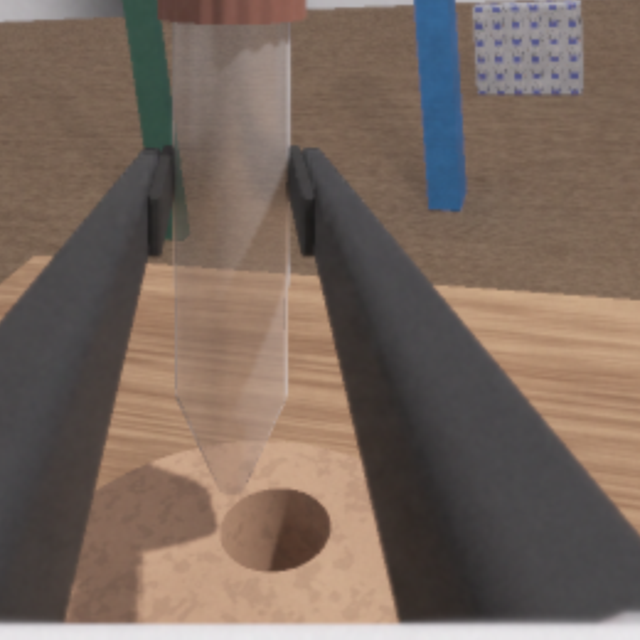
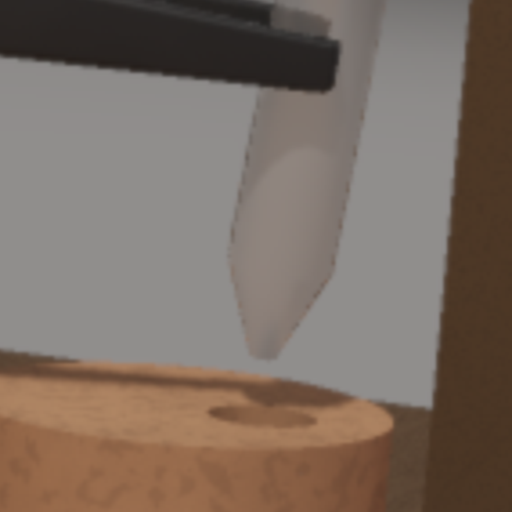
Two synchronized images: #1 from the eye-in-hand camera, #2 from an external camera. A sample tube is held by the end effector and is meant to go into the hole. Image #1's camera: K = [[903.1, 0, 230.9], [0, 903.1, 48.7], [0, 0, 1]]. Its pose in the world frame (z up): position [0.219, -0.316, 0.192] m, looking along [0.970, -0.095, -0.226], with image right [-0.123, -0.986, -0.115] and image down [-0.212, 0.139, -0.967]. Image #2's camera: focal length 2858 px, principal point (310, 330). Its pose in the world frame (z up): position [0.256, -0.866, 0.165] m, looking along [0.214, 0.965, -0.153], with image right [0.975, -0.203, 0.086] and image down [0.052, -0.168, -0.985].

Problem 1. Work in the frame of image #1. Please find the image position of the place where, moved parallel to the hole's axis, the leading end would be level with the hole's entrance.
(237, 533)

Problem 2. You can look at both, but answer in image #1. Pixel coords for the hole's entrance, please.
(275, 527)

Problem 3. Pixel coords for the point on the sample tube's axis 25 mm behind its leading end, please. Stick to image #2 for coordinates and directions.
(285, 233)

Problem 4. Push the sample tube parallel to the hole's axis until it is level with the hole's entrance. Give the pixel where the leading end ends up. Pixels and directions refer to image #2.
(257, 409)

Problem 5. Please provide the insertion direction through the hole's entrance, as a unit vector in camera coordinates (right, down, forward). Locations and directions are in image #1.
[0.11, 0.97, 0.23]

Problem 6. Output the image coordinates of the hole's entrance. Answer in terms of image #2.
(262, 416)

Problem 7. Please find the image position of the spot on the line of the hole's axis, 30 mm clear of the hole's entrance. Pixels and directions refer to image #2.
(275, 263)

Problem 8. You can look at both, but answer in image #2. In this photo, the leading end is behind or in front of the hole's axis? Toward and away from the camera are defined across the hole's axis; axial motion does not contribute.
Behind

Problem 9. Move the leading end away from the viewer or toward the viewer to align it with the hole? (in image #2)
Toward

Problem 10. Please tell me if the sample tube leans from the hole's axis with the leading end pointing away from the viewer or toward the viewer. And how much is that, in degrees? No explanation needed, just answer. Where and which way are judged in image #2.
6° away

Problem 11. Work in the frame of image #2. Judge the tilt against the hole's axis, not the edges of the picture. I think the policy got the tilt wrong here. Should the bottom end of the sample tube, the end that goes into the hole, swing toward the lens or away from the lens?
toward

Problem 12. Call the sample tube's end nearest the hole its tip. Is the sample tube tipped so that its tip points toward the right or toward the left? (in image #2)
Its tip points toward the left.

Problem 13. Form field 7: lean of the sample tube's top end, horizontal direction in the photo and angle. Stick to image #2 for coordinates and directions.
Right, 6°

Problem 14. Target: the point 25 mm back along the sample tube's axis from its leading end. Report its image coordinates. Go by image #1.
(231, 361)

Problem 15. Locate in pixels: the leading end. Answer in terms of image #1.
(231, 486)

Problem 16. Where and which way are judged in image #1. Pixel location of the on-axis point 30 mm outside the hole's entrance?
(258, 390)

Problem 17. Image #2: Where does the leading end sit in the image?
(261, 356)

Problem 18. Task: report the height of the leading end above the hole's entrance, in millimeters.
11

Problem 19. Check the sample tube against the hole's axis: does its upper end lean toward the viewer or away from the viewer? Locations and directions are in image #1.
Away

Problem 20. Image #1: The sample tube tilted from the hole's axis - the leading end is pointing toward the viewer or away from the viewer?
Toward
